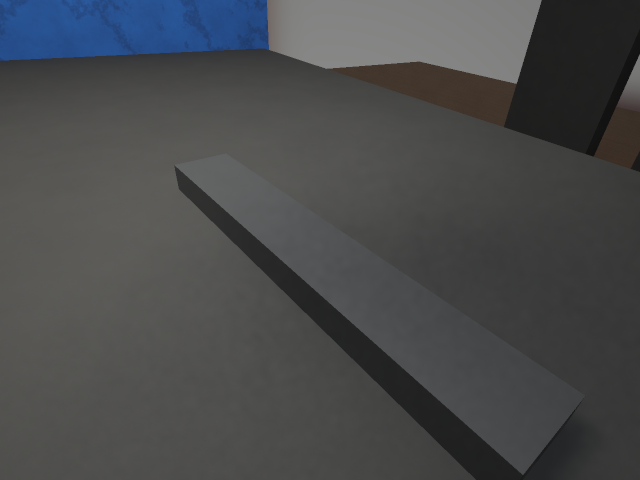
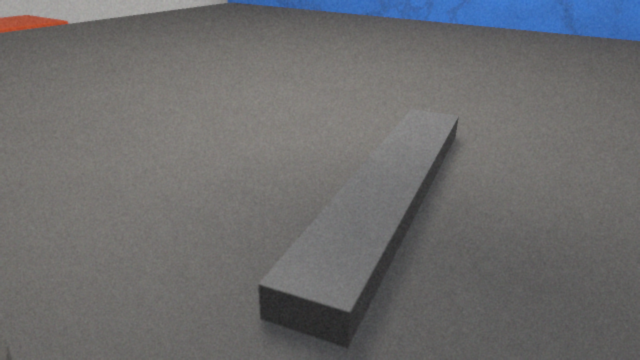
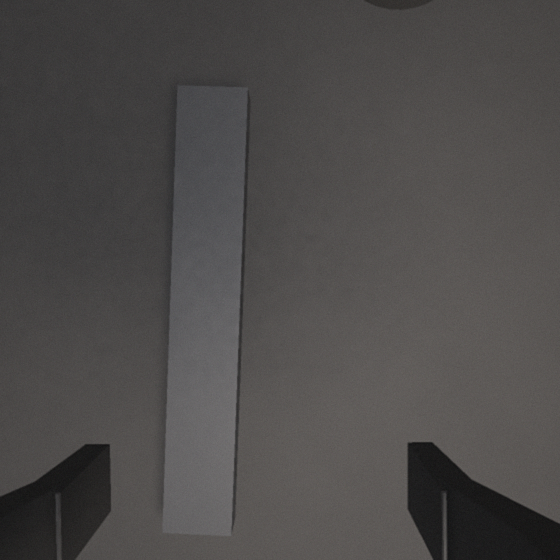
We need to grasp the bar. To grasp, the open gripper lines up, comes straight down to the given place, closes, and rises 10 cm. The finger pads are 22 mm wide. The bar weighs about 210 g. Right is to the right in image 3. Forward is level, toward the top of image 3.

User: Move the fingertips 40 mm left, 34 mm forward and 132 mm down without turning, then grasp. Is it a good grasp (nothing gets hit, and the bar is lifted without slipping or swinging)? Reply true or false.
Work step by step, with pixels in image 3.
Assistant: Open fingertips: (133, 323) and (284, 322)
Their height above the table: 11 mm
Way in: clear.
The fingers overlap it by 9 mm from their tips.
Width at the pads: 43 mm
Once gripped, the pads press on it head-on.
Weight: about 210 g
Center of mass: (207, 311), 8 mm horizontally from the middle of where it's gripped
The pads can hold that.
Answer: true
